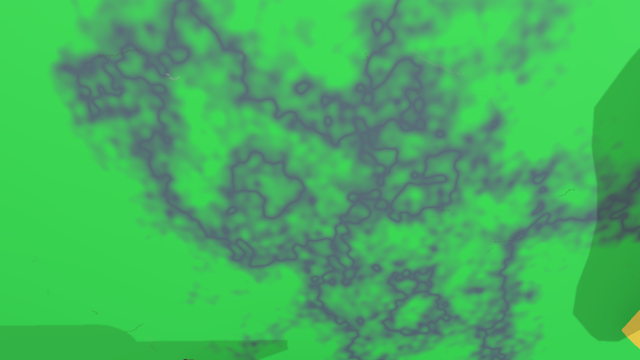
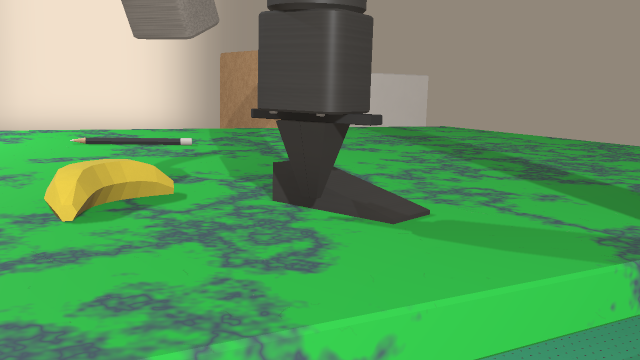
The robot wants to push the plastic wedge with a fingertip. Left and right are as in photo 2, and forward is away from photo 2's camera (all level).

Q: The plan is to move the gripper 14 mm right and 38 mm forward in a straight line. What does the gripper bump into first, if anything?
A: The plastic wedge
